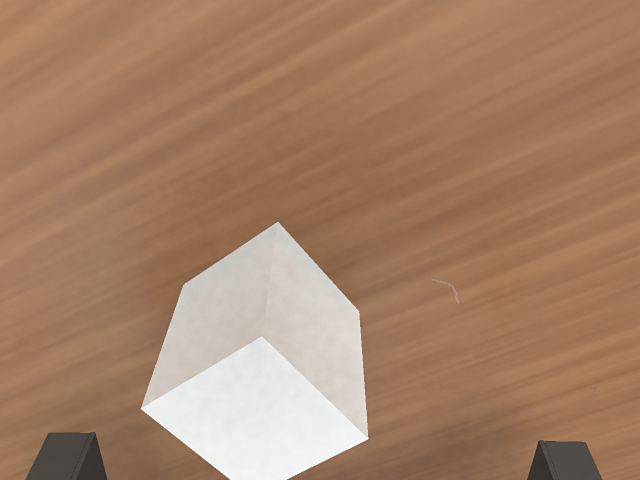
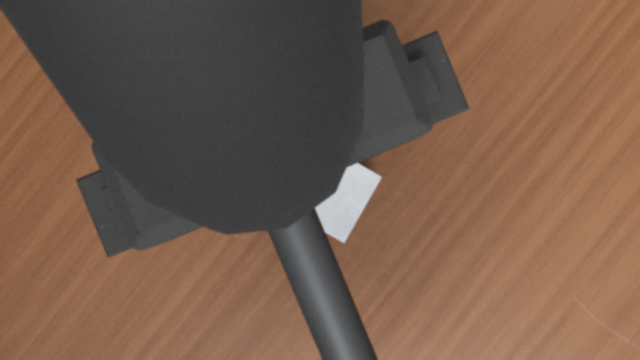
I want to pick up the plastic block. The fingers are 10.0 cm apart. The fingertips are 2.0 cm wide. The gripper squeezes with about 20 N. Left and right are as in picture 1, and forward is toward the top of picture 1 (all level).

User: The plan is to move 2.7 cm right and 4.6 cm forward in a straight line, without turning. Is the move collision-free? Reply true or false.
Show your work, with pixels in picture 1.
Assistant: Path of the gripper's tip: (316, 465) to (454, 308)
Height above the table: 3.4 cm to 3.4 cm
After 3.1 cm, a finger hits the plastic block at (142, 408).
Answer: false
